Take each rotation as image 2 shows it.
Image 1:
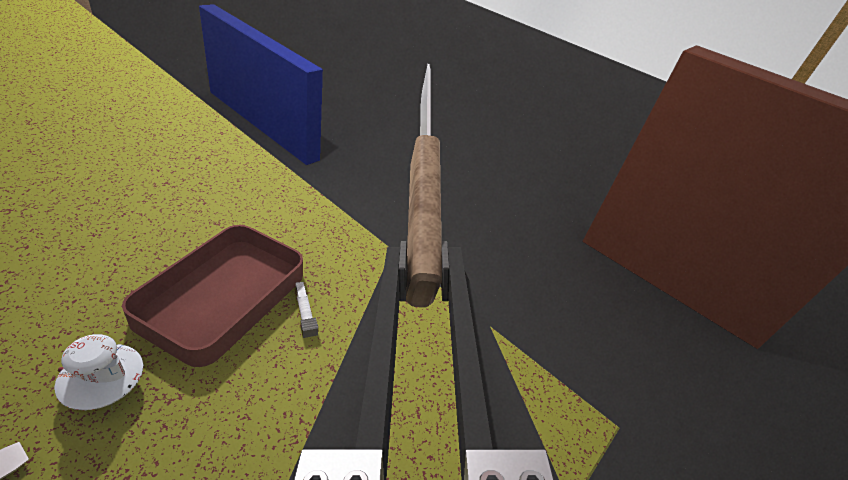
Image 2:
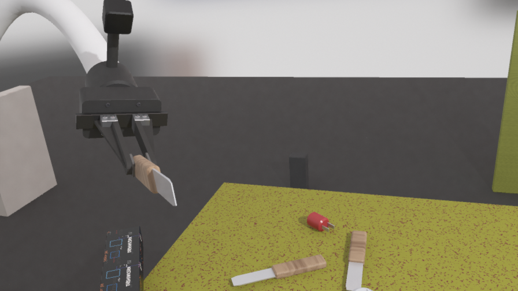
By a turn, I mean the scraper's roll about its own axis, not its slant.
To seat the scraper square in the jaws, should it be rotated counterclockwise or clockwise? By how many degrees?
Clockwise, 10 degrees
